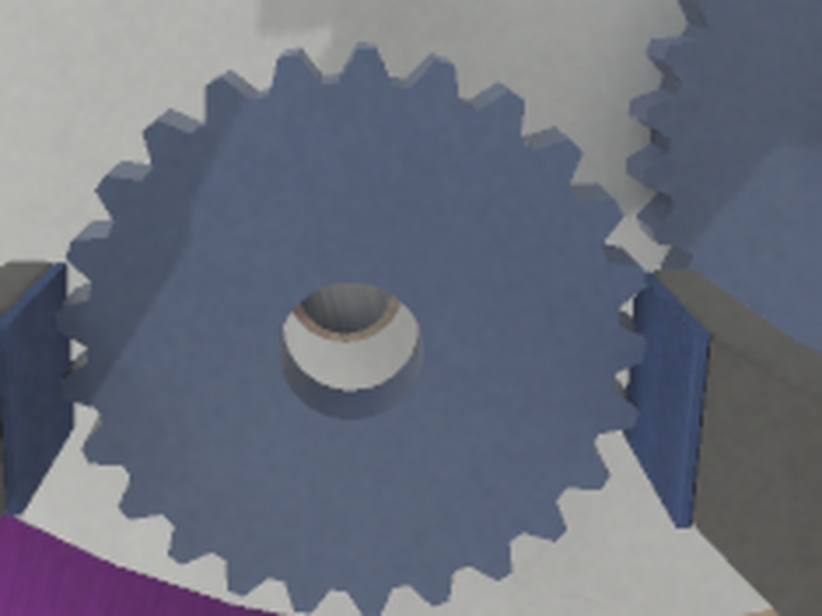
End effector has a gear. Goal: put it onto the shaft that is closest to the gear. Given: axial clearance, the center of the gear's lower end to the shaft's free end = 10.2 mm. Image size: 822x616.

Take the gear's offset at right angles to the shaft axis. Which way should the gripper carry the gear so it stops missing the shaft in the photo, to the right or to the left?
It should carry it to the left.
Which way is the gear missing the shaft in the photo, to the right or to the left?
It's missing it to the right.
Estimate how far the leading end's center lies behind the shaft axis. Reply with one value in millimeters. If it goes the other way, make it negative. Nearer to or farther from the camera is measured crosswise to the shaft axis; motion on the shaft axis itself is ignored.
1
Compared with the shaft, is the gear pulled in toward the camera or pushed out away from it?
Pushed out
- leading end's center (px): (351, 326)
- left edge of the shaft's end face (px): (297, 287)
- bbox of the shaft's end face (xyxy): [298, 242, 391, 333]
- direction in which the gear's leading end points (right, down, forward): [0.02, -0.28, 0.96]
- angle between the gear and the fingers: 0 deg
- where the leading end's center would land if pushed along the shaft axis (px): (351, 300)
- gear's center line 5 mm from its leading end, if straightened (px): (351, 340)
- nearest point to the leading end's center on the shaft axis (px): (344, 313)
